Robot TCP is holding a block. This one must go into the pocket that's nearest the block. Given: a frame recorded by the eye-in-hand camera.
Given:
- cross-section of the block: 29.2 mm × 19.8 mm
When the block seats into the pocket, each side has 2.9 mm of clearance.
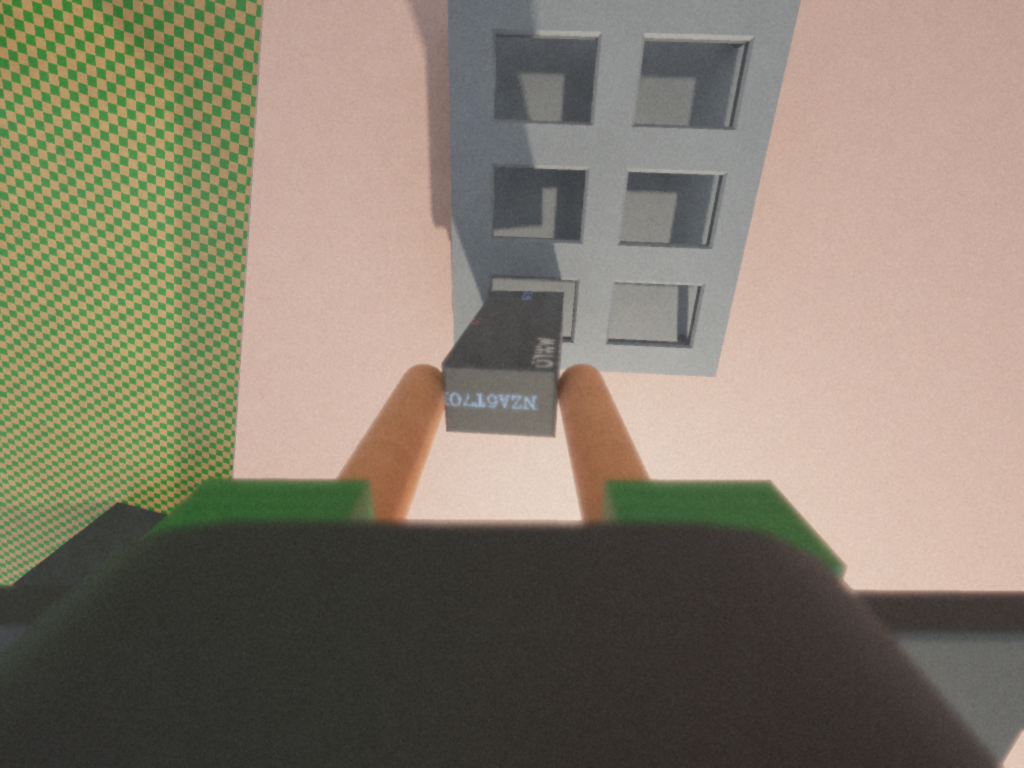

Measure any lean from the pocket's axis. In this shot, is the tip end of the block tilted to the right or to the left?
It's tilted to the right.
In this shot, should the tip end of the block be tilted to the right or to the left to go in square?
It should be tilted to the left.
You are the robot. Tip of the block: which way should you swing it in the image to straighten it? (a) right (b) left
b
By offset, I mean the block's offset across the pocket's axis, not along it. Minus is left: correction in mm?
1.6 mm
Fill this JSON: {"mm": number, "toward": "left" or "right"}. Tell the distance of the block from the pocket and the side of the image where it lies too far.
{"mm": 1.6, "toward": "left"}
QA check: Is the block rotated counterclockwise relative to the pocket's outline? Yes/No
Yes
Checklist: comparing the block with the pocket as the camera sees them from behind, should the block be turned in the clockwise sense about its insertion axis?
Yes
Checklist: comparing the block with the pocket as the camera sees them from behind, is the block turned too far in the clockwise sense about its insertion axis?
No
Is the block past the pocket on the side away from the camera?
Yes
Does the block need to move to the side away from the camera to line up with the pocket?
No
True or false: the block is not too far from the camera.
False
